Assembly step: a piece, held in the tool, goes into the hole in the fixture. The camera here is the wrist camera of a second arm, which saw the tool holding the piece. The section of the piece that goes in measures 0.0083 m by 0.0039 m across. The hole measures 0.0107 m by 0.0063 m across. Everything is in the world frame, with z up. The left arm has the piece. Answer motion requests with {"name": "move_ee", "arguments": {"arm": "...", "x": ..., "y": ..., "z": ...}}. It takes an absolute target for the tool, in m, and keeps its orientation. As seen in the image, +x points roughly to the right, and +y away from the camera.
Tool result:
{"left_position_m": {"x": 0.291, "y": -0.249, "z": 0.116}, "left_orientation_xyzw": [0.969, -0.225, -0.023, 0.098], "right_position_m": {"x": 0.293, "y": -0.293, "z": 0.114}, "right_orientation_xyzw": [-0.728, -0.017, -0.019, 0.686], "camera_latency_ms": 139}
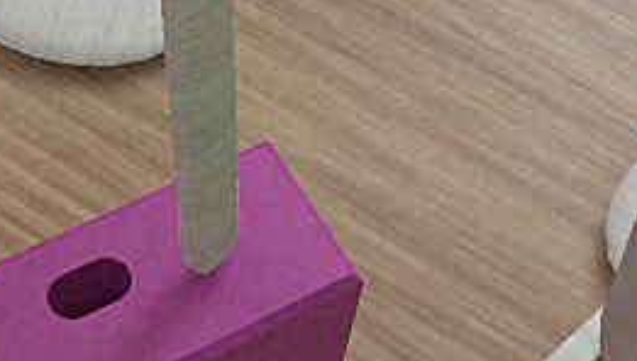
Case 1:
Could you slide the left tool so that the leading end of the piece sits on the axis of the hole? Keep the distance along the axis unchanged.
{"name": "move_ee", "arguments": {"arm": "left", "x": 0.276, "y": -0.253, "z": 0.116}}
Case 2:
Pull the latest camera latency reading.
139 ms
